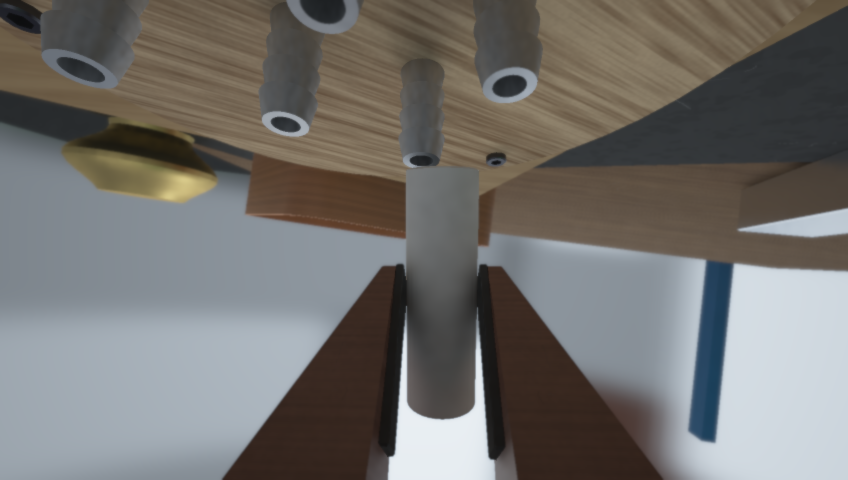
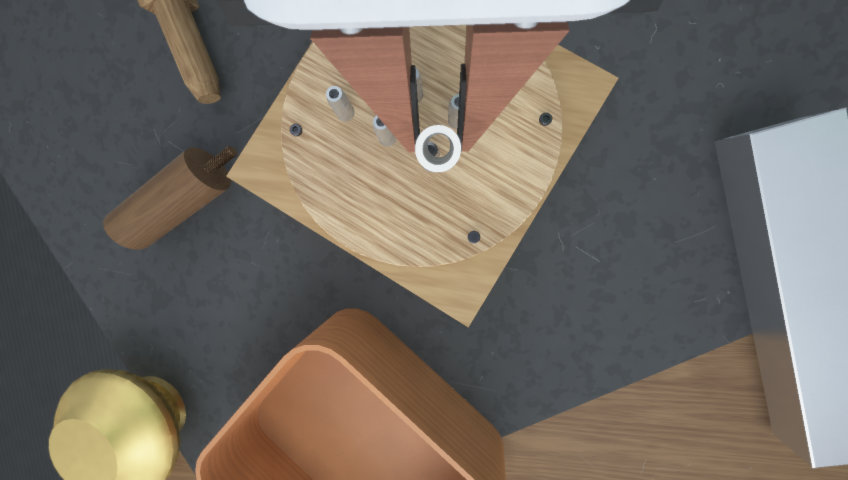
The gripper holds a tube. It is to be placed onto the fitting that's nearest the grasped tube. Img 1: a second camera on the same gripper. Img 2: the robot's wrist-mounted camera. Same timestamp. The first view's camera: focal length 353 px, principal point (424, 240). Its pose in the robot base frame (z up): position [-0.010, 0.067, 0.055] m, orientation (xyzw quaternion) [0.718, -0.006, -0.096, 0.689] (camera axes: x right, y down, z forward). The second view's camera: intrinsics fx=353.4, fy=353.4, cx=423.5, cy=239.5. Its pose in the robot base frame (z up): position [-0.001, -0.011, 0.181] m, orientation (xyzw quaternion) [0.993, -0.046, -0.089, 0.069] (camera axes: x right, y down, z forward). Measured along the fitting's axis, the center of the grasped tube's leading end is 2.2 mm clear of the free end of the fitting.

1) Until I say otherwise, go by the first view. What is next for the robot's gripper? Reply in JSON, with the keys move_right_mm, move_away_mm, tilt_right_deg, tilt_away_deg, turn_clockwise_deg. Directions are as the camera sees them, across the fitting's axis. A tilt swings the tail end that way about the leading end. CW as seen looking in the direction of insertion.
{"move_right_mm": -3.7, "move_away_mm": 1.0, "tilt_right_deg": 0, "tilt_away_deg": -20, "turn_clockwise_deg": 0}
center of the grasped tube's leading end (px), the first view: (442, 169)
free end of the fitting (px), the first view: (421, 160)
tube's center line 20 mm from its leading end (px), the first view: (441, 283)
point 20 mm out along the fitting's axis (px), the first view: (419, 272)
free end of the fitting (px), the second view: (429, 149)
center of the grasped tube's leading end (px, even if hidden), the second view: (438, 145)
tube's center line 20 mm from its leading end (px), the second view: (438, 147)
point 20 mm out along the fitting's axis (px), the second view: (427, 131)
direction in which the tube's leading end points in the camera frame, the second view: [0.05, -0.28, 0.96]
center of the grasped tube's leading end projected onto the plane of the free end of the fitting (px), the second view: (438, 147)
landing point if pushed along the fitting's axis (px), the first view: (442, 158)
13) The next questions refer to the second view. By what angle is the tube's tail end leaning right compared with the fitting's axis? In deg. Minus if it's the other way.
-1
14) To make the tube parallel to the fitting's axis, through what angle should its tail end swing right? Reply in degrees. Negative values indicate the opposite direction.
1
